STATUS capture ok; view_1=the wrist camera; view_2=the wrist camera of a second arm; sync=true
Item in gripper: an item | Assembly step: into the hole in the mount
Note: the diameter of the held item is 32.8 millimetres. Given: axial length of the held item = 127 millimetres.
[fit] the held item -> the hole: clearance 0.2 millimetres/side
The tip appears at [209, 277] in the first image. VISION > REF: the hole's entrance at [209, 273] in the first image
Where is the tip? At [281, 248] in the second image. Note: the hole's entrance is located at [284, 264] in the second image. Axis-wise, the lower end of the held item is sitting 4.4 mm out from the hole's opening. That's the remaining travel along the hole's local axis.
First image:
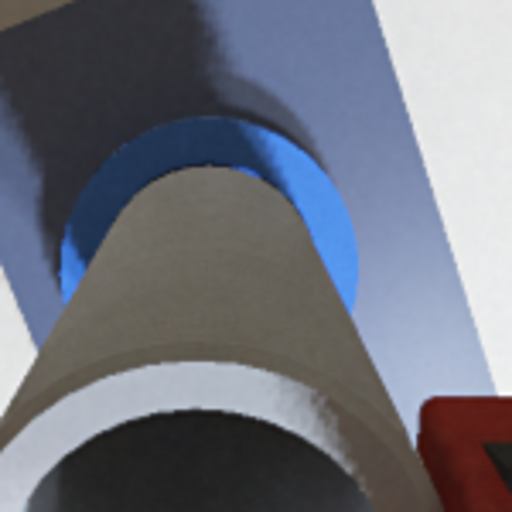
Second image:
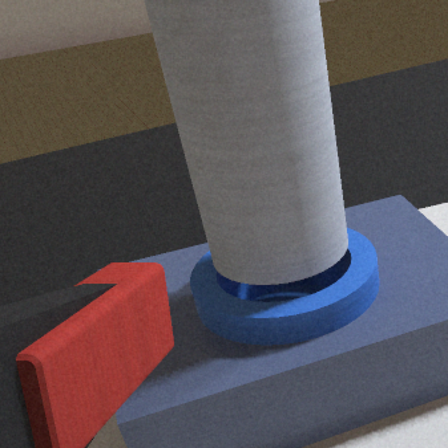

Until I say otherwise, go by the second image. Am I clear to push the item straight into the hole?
Yes. It's lined up and straight, so guide it straight in.
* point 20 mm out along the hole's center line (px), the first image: [208, 296]
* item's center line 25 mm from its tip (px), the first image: [207, 307]
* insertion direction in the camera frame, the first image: [0.02, -0.32, 0.95]
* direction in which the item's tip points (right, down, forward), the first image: [0.02, -0.32, 0.95]
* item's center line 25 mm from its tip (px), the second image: [262, 149]
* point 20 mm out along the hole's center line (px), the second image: [270, 189]
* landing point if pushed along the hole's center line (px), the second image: [284, 264]
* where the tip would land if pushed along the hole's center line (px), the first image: [209, 273]
